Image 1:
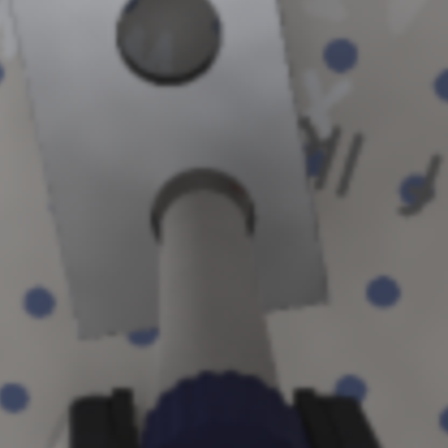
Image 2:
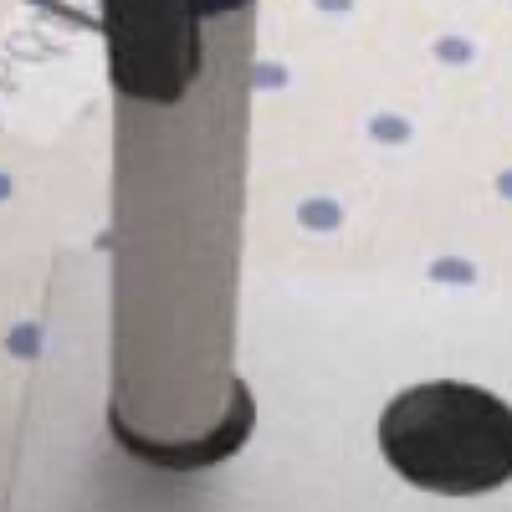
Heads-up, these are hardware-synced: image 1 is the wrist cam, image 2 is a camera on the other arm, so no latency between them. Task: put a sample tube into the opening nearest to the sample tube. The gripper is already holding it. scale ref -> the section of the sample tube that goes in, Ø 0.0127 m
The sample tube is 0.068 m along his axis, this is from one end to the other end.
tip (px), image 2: (170, 400)
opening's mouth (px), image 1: (203, 218)

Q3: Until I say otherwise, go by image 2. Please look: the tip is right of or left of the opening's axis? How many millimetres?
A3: left, 1.2 mm
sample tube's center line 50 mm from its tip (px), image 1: (218, 398)
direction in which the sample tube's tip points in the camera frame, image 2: [-0.05, 0.69, 0.72]
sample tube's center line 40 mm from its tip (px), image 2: (180, 121)
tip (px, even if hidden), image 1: (203, 228)
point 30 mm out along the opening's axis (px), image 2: (191, 211)
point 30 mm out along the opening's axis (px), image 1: (210, 300)
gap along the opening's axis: 1.4 mm
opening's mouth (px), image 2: (181, 411)
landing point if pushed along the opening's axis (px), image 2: (170, 408)
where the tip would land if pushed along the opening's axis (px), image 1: (203, 225)
